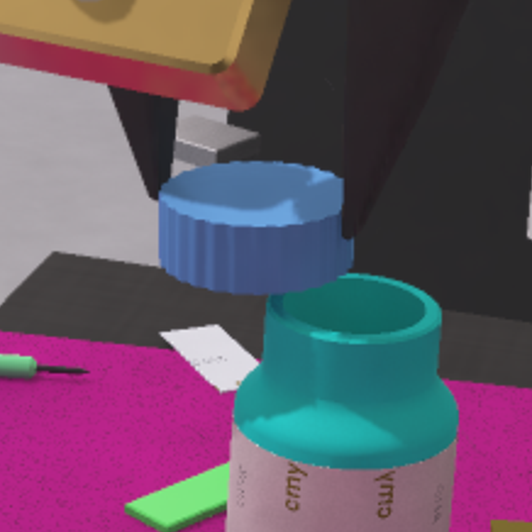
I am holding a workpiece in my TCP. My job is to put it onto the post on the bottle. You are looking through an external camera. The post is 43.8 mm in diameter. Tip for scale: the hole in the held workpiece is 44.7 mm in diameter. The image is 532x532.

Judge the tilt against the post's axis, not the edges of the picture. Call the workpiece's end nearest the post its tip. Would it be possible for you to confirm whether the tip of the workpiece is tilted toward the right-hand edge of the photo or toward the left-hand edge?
It is tilted toward the right-hand edge.

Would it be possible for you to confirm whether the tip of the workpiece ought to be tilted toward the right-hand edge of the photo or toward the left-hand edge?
It ought to be tilted toward the left-hand edge.

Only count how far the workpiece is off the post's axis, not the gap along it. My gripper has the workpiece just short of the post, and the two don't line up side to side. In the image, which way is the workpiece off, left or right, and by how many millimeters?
Left, 25.1 mm

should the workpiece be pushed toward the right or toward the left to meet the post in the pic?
toward the right

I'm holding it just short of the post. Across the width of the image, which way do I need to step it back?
To the right.

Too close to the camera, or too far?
Too far.

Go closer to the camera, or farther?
Closer.

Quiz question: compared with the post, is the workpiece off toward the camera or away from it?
Away from it
